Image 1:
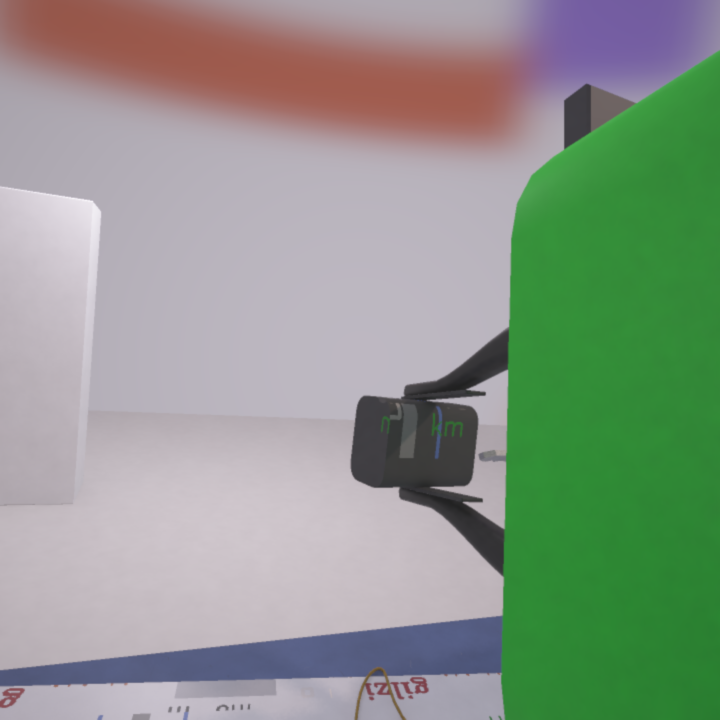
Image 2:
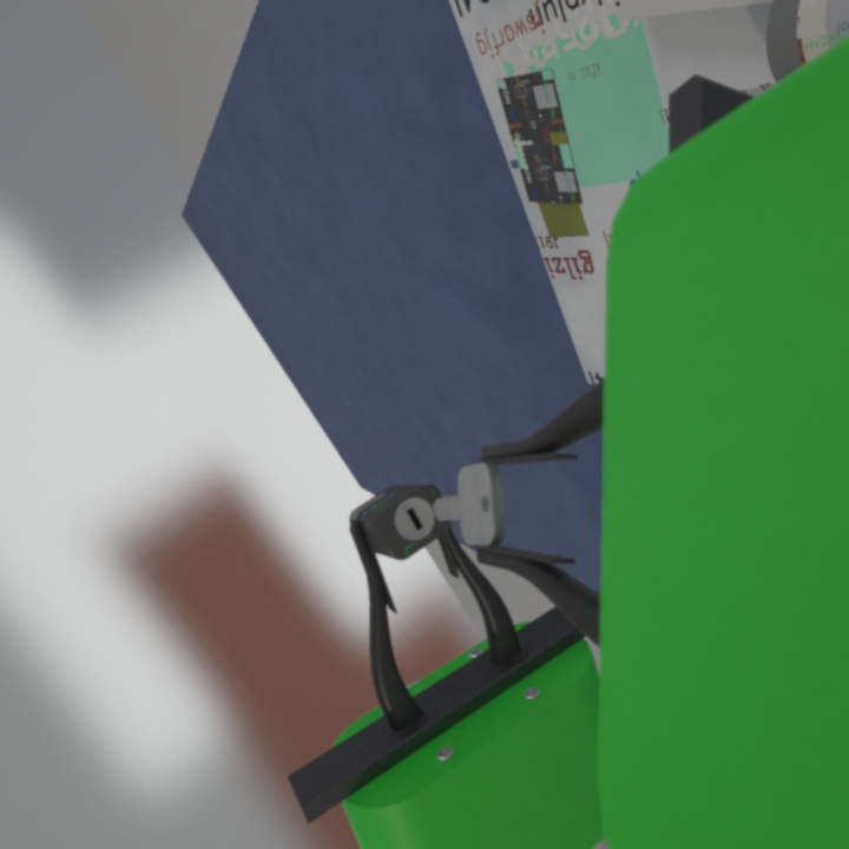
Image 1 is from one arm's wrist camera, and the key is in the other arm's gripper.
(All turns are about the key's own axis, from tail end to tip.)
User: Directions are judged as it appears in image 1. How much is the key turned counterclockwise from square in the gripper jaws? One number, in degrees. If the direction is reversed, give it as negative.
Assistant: -6

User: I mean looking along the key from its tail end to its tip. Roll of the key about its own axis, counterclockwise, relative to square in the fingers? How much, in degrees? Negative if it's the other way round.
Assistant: +6
